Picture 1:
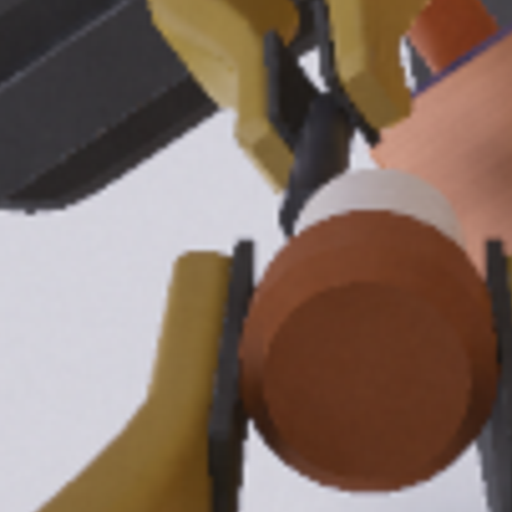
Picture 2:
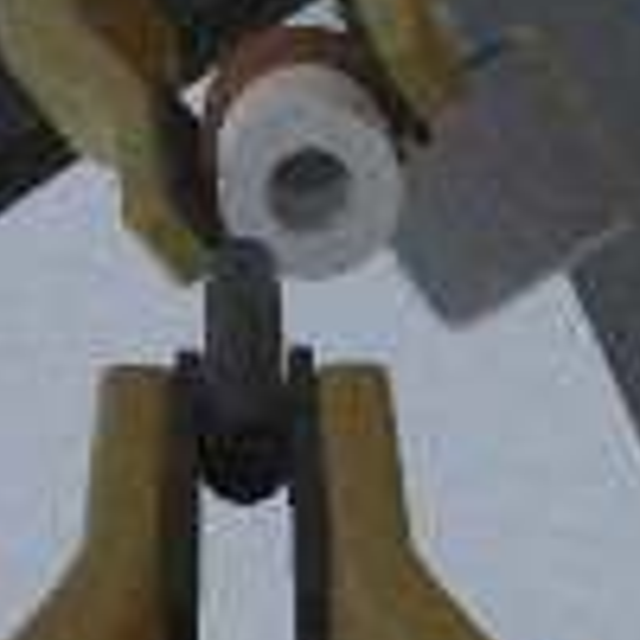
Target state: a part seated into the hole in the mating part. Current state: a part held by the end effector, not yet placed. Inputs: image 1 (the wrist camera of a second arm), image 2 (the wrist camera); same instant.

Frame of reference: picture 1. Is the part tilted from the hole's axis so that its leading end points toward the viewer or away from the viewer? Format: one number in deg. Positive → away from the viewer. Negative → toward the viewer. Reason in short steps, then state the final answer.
Leading end at (308, 218)
30 mm back along its center line: (330, 123)
If it were straight, that would be at (330, 123)
The difference has a component of 0.0 px away from the viewer
At about 10.58 px/mm, that's 0.0 / 10.58 = 0.0 mm
Its rear end leans asin(0.0 / 30) = 0° that way
So: 0
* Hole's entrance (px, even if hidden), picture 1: (378, 253)
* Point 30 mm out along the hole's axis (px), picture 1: (389, 146)
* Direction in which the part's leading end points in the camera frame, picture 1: [-0.03, 0.19, -0.98]
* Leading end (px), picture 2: (242, 271)
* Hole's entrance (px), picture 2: (310, 192)
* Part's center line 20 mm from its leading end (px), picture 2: (244, 370)
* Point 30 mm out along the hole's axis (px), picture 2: (328, 326)
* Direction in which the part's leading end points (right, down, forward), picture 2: [0.01, -0.22, 0.98]
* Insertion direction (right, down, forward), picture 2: [0.01, -0.22, 0.98]
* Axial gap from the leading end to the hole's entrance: 8.4 mm
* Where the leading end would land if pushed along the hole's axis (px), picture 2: (242, 237)
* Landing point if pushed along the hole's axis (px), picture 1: (300, 252)
